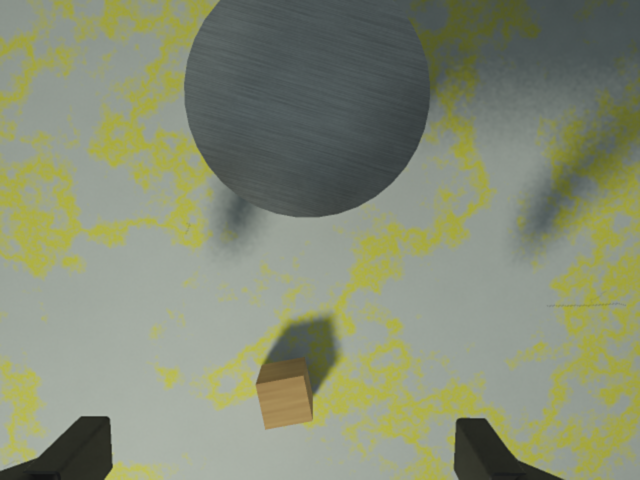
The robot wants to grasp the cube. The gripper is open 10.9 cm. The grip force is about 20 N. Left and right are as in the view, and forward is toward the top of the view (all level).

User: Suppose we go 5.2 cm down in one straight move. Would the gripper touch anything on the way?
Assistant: No
